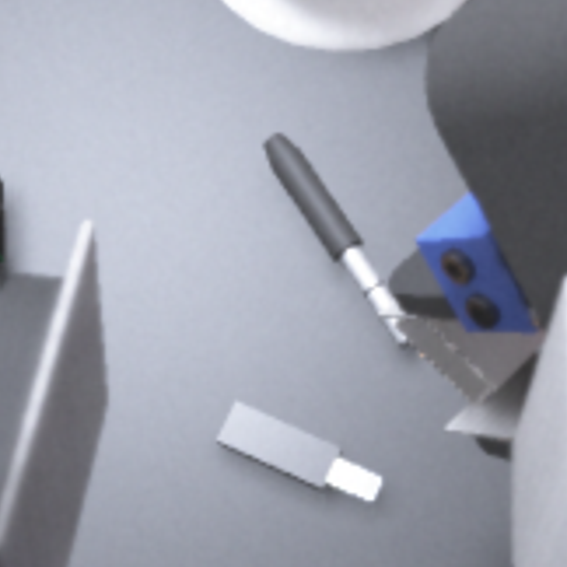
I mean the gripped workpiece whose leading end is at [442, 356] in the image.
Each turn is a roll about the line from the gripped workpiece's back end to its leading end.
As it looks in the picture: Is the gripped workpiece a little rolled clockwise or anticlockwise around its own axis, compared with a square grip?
anticlockwise

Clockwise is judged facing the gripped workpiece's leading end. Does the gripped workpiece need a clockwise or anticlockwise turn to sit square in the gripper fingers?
clockwise

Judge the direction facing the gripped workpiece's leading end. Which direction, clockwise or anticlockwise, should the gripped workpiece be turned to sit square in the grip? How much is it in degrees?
30° clockwise
